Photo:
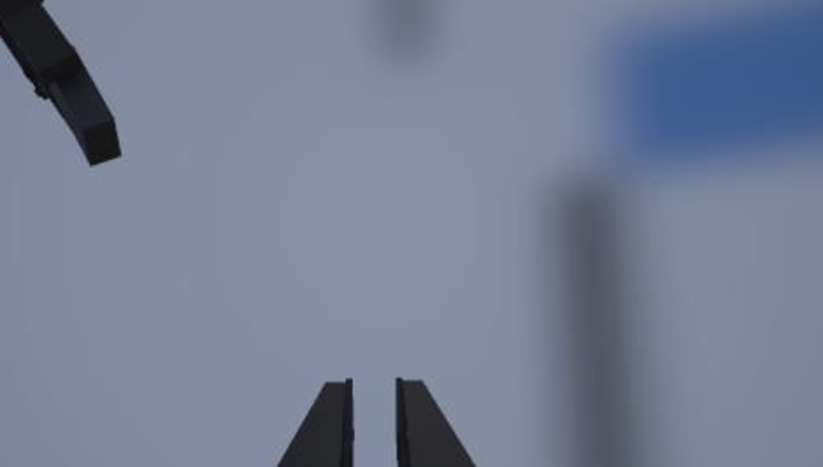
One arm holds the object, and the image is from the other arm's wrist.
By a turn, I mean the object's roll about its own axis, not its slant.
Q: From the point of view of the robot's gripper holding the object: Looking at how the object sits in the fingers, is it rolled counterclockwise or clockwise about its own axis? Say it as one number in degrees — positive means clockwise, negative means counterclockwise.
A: -10
